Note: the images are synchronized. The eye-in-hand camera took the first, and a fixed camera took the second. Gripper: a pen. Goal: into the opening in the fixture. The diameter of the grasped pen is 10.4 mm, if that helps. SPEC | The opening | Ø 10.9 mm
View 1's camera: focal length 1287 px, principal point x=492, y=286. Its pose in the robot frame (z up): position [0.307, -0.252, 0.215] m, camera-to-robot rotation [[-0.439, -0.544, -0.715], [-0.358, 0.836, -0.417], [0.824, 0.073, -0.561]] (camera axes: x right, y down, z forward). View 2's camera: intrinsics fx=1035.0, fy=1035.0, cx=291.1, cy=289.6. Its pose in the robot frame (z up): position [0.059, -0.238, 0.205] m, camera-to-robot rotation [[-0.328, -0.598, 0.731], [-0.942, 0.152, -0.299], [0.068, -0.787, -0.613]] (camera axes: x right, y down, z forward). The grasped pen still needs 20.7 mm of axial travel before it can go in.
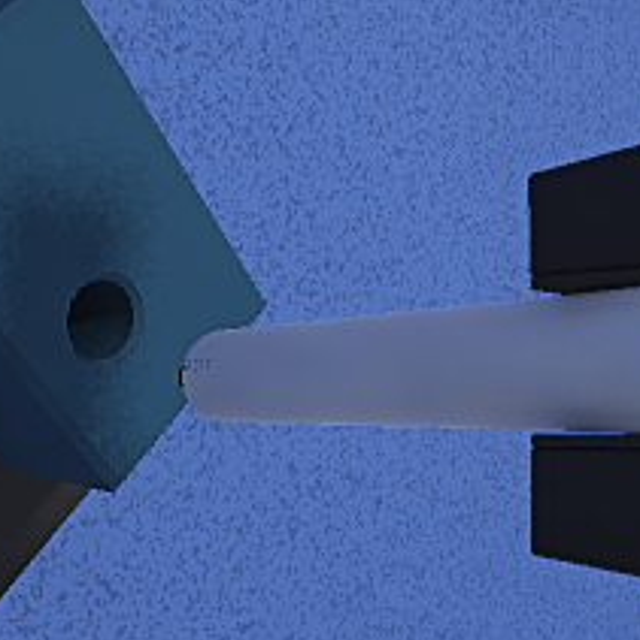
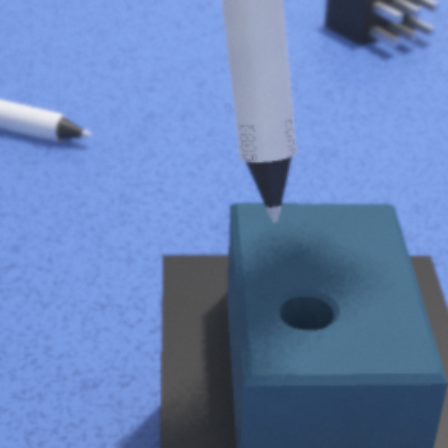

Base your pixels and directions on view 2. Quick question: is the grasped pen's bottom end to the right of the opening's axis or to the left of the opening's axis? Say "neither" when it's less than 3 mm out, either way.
left

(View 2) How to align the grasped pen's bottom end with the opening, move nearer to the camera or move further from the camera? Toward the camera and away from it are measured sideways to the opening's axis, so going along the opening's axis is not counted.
further

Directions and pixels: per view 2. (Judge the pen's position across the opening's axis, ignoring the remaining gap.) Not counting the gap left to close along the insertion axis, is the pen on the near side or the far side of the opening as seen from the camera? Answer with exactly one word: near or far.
near

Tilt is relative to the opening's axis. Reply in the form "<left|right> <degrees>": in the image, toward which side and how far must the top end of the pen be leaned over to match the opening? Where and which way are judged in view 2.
right 10

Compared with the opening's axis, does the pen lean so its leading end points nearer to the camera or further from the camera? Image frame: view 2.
nearer

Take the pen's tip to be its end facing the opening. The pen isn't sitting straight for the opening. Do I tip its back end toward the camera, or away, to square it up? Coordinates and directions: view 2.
Toward
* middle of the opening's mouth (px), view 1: x=106, y=320
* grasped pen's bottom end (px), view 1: x=178, y=377
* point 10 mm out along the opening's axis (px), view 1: x=157, y=327
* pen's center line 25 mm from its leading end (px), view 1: x=278, y=374
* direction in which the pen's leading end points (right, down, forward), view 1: [-0.61, 0.07, 0.79]
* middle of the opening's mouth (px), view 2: x=307, y=309
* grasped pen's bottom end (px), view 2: x=275, y=221
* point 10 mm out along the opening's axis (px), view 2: x=311, y=268
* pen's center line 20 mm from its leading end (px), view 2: x=263, y=113
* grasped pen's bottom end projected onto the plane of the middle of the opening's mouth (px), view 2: x=268, y=308
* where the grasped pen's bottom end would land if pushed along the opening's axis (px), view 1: x=68, y=359
